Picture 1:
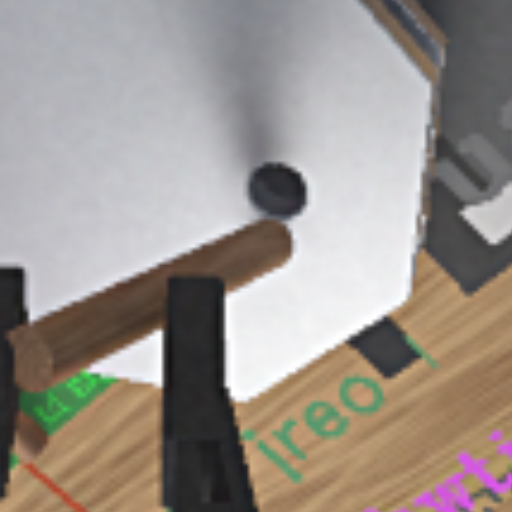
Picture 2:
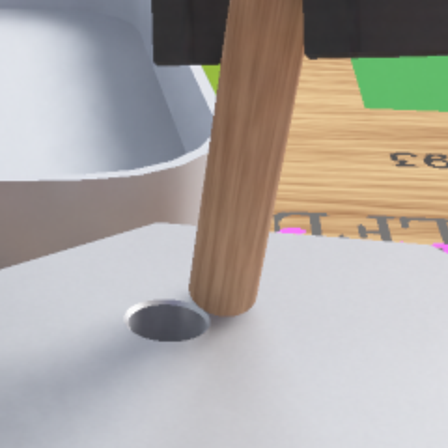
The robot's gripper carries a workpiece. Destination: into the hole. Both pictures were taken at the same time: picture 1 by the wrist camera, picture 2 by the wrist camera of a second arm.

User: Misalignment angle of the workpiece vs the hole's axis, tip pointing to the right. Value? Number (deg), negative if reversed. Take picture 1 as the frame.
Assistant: 21
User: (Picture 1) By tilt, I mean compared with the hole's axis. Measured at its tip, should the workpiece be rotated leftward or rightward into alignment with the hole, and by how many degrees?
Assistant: Leftward, 21°
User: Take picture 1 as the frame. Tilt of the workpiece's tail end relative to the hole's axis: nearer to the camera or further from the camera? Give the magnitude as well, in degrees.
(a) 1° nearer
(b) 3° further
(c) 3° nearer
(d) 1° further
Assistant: c
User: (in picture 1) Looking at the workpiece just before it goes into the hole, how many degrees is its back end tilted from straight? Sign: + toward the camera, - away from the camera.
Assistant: +3°
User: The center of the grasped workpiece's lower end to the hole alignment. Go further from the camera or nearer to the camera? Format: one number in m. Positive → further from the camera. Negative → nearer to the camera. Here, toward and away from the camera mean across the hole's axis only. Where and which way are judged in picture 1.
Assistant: -0.009
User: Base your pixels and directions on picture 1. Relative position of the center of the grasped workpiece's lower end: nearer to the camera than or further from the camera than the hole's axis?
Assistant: Further
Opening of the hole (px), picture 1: [277, 191]
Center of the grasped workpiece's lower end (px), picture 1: [271, 242]
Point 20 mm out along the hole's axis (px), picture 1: [249, 246]
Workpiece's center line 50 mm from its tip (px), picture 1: [89, 330]
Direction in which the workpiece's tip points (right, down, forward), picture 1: [0.59, -0.30, 0.75]
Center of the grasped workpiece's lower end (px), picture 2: [222, 290]
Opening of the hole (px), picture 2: [167, 319]
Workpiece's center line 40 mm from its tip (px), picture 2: [262, 56]
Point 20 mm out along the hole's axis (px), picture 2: [171, 178]
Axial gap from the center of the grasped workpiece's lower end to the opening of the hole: 0.002 m
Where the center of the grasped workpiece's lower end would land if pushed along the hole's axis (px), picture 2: [222, 302]
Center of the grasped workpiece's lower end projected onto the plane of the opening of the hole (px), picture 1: [273, 238]
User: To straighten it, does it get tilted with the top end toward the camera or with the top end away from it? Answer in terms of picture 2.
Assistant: Top away
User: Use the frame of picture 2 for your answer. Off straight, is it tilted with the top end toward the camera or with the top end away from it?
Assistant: Top toward
